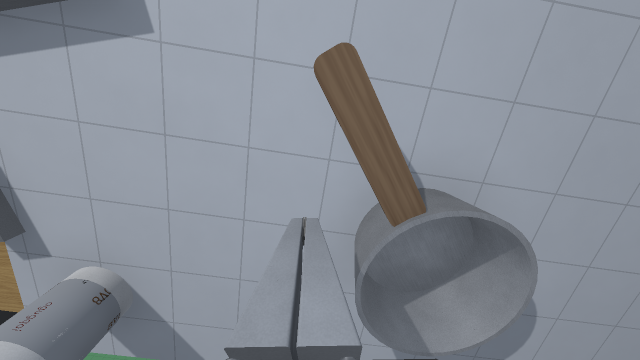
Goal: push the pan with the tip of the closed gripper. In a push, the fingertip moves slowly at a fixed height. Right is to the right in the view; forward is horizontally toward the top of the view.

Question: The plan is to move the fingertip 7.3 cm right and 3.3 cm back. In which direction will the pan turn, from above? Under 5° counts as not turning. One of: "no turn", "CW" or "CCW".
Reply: no turn

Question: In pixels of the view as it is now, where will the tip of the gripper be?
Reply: [419, 268]

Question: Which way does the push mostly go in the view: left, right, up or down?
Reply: right
